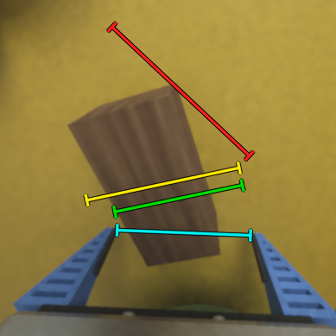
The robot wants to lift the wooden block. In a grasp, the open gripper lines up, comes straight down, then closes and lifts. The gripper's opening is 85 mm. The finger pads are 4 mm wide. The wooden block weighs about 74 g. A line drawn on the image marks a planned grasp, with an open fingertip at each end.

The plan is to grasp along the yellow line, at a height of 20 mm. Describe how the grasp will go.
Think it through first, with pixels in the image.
Open fingertips: [86, 200] and [239, 167]
Way in: clear.
The fingers overlap it by 12 mm from their tips.
Width at the pads: 42 mm
Once gripped, the pads press on it head-on.
Weight: about 74 g
Center of mass: [161, 180], 1 mm horizontally from the middle of where it's gripped
The pads can hold that.
Answer: It's held firmly, and lifts cleanly.
